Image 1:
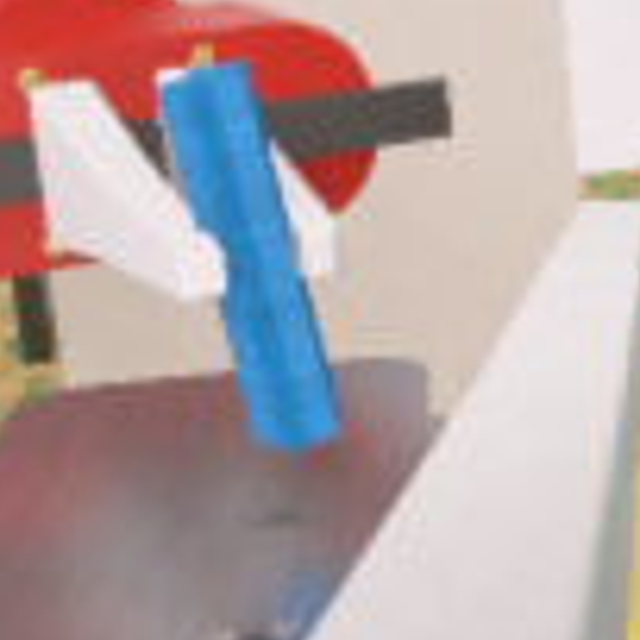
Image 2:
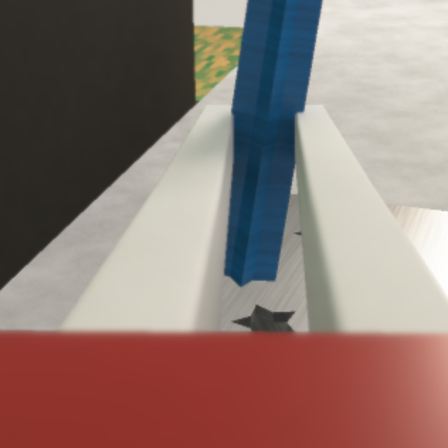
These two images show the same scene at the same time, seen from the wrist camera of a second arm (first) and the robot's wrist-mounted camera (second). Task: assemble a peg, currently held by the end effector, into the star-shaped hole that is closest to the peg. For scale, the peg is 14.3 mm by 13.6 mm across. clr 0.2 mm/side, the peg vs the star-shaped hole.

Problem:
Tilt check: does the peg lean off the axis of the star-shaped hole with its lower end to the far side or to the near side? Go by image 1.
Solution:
Far side
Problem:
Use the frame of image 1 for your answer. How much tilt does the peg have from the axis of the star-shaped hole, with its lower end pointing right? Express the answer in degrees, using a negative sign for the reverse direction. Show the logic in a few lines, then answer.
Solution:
Lower end at [303, 434]
50 mm back along its center line: [221, 137]
If it were straight, that would be at [266, 124]
The difference has a component of 46.5 px left
At about 6.72 px/mm, that's 46.5 / 6.72 = 6.9 mm
Its upper end leans asin(6.9 / 50) = 8° that way, so its lower end points right
Final answer: 8
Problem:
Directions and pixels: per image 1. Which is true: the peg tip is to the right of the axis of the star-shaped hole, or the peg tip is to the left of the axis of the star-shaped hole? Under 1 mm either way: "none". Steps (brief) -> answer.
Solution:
Lower end at [303, 434], star-shaped hole at [280, 513]
Gap along the axis ≈ 12.0 mm
Pushed straight in, it lands at [312, 506]
Its miss has a component of 32.8 px right
Scale that way ≈ 6.42 px/mm
Offset = 32.8 / 6.42 = 5.1 mm
Final answer: Right
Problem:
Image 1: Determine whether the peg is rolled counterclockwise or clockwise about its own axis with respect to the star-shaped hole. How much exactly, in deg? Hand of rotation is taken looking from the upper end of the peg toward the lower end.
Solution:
19 degrees counterclockwise
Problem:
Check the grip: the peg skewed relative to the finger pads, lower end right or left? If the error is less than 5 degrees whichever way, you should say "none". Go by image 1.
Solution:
Right
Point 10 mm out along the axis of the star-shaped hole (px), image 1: [272, 453]
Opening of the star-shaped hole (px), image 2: [266, 322]
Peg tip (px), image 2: [241, 271]
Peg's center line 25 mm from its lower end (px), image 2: [259, 158]
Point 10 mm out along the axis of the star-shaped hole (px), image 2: [266, 279]
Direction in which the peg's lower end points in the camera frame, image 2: [-0.15, 0.96, 0.23]
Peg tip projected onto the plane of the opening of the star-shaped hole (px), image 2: [242, 322]
